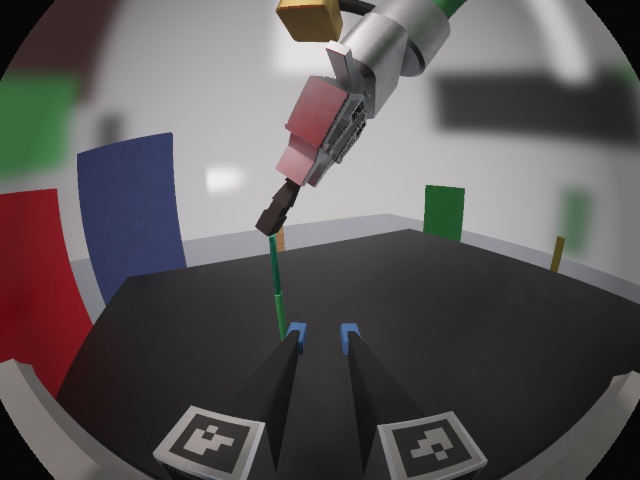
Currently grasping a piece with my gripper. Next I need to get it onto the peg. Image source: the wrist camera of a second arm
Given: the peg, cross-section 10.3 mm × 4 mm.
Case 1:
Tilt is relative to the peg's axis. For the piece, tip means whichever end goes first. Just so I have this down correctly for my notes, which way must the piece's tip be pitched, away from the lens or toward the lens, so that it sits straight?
Toward

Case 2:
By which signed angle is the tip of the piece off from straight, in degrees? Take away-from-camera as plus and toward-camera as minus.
+14°

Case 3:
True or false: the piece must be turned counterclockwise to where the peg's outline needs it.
True

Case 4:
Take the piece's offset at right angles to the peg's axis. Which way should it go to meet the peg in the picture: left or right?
Right

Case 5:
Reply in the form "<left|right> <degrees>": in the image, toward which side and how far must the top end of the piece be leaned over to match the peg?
left 32
